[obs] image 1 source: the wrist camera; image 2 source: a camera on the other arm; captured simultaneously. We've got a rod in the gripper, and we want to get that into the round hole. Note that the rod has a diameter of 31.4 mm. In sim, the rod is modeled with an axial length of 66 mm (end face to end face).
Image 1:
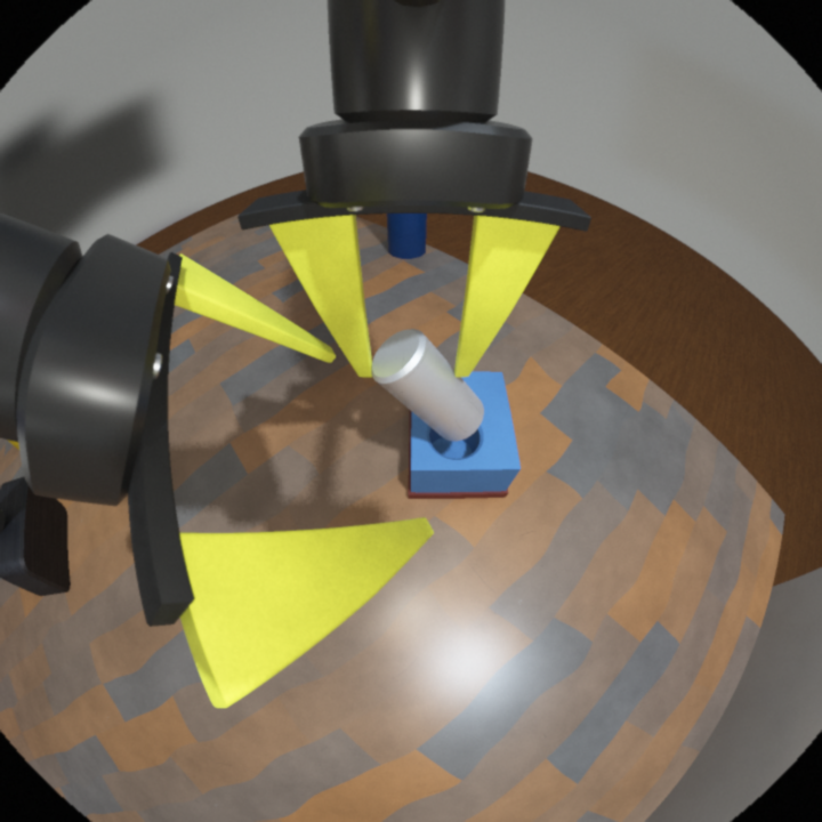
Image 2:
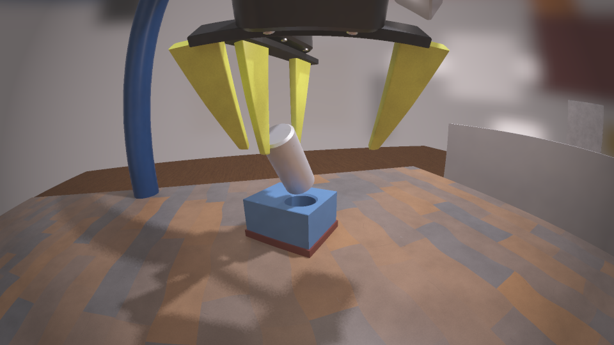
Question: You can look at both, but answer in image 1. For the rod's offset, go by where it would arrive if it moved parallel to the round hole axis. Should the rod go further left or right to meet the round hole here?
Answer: left
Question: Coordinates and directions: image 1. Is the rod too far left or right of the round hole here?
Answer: right
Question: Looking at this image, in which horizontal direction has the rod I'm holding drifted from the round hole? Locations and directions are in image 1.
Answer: To the right.
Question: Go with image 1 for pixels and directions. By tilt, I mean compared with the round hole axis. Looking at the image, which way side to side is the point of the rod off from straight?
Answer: Right
